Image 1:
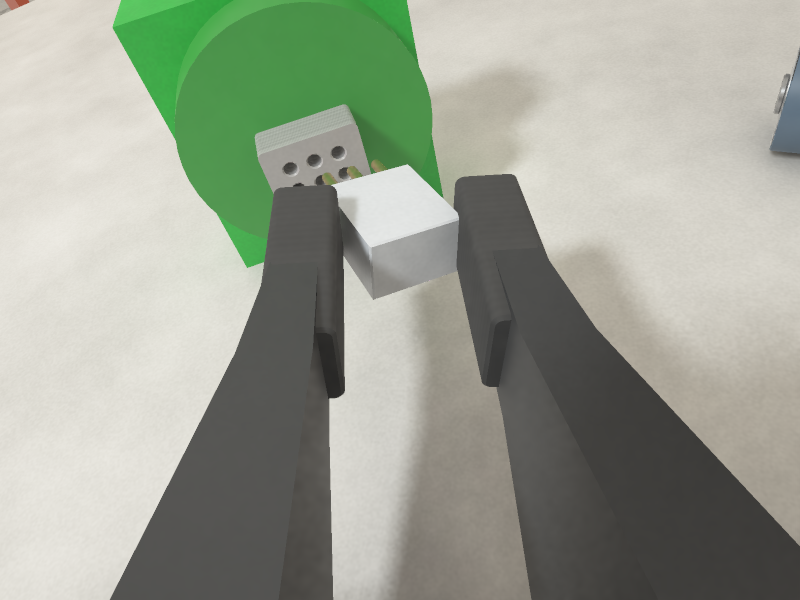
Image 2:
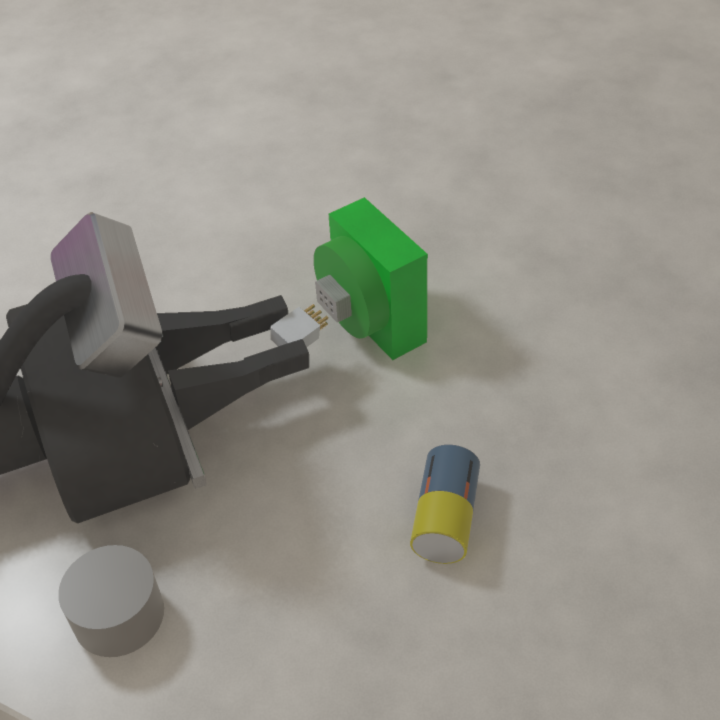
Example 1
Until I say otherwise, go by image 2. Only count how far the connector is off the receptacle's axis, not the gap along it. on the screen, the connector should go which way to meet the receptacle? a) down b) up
b
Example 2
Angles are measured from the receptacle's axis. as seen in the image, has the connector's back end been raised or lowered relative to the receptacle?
it's been lowered.
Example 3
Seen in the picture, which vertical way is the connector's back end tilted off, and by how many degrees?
Down, 8°
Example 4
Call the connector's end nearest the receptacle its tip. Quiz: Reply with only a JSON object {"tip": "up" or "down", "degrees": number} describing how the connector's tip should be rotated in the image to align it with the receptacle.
{"tip": "down", "degrees": 8}
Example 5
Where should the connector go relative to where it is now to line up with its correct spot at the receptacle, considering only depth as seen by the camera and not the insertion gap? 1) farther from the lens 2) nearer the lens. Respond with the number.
1
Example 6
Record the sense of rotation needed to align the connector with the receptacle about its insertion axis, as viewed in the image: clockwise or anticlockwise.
anticlockwise
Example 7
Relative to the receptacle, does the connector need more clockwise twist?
No.
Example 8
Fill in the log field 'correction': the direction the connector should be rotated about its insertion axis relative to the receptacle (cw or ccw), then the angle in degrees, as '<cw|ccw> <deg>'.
ccw 11
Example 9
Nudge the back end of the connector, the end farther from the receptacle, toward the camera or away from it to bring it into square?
Away from it
